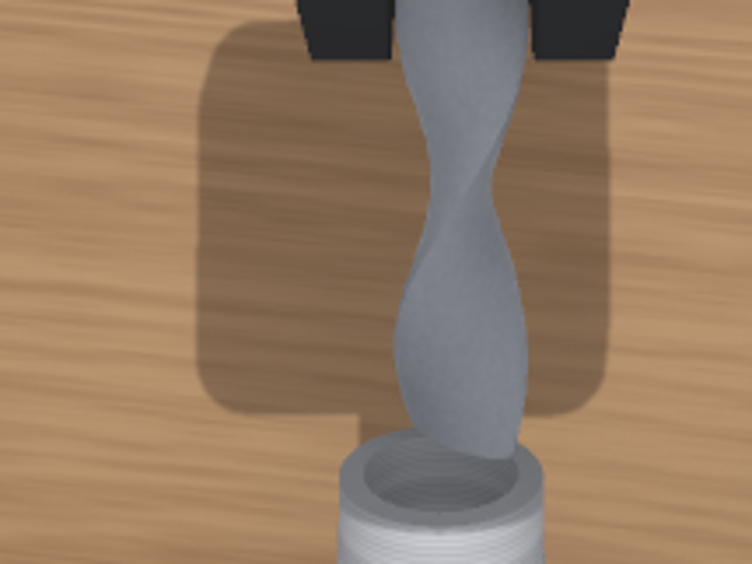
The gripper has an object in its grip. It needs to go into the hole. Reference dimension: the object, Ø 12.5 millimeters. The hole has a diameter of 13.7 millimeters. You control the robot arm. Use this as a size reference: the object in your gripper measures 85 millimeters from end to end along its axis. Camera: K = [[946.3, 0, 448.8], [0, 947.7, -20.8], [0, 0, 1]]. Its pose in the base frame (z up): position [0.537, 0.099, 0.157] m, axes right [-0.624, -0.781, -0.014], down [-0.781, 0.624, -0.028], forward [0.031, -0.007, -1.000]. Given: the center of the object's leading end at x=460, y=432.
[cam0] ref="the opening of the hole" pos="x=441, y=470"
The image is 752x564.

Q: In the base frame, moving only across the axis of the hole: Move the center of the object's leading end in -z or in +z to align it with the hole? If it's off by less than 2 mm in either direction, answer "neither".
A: +z
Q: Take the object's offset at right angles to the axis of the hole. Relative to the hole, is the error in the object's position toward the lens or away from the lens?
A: Away from the lens
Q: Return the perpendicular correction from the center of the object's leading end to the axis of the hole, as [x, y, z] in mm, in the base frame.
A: [1.0, 1.3, 4.6]
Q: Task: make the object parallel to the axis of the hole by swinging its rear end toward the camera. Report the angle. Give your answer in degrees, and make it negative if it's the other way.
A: -2
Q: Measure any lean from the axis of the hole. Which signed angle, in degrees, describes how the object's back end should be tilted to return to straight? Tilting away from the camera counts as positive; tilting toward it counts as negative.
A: +2°
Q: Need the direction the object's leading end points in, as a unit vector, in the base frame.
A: [-0.78, 0.63, -0.04]
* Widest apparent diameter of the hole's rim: 156 px
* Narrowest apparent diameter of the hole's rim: 76 px
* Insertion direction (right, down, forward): [0.00, 1.00, -0.03]
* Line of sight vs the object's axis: 64 deg
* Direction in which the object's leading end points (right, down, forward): [0.00, 1.00, 0.01]
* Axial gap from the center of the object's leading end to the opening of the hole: 1 mm
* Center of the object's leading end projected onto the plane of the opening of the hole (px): x=460, y=446
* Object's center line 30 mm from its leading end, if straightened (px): x=459, y=107
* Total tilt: 2 deg
